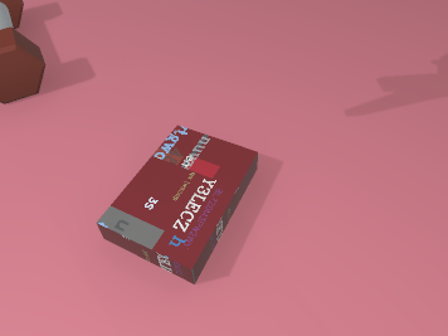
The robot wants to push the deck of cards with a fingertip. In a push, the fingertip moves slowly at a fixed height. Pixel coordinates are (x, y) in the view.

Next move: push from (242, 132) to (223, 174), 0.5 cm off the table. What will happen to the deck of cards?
It slides, and turns clockwise by about 5° (seen from above).
